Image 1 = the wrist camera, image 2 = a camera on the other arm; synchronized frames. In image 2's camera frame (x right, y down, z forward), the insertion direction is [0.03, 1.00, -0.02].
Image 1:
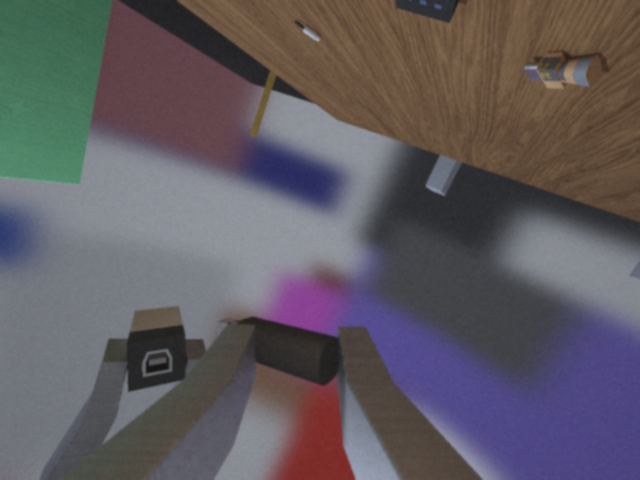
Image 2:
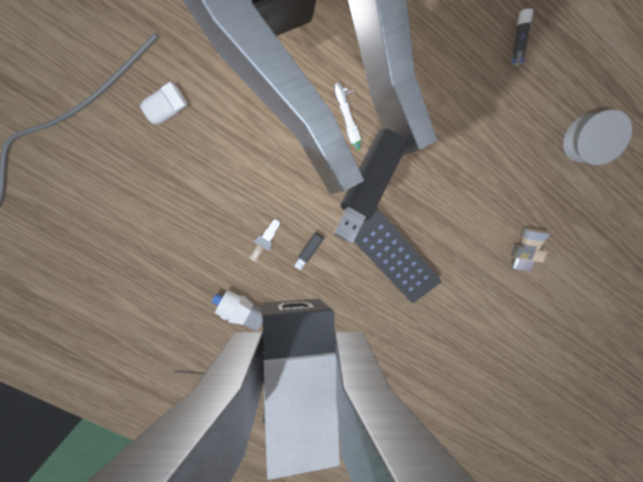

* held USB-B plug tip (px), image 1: (222, 328)
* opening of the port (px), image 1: (157, 362)
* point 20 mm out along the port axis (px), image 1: (157, 386)
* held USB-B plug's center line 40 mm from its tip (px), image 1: (309, 354)
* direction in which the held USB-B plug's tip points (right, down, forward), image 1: [-0.85, -0.04, 0.52]
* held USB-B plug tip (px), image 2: (341, 238)
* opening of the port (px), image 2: (294, 305)
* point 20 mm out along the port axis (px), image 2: (293, 244)
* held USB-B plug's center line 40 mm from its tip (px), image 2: (383, 155)
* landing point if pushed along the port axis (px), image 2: (343, 292)
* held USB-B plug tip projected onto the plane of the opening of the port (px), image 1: (213, 312)
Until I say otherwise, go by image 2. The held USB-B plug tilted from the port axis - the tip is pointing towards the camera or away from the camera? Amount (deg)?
towards, 7.3 deg
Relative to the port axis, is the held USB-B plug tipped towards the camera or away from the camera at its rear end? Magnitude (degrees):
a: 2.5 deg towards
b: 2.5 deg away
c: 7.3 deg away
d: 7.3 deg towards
c
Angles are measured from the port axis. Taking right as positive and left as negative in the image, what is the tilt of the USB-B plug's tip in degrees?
-28.9°
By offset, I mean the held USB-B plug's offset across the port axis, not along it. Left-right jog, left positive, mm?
17.8 mm
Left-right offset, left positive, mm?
-17.8 mm
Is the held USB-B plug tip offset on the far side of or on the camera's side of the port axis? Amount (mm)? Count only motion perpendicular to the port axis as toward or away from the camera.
far side, 22.4 mm
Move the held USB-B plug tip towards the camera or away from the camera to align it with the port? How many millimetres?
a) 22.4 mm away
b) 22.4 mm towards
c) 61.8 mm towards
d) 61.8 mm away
b
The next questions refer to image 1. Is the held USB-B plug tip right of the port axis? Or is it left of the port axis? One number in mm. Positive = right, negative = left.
25.2
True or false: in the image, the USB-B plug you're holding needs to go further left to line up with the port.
True
